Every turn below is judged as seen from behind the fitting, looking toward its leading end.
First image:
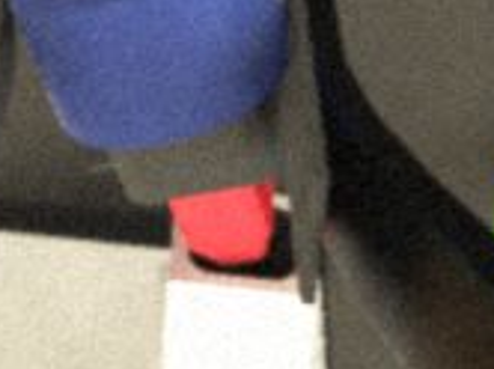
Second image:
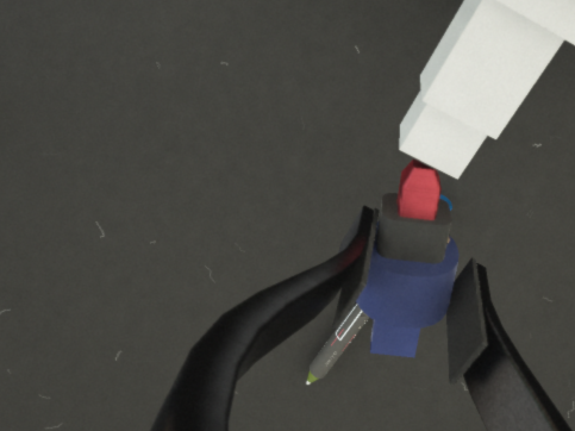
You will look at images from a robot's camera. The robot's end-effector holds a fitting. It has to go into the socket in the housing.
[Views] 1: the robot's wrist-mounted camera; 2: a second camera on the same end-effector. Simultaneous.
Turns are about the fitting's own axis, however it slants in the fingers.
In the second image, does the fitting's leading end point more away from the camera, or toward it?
toward
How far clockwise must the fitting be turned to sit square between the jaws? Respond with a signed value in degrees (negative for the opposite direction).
-5
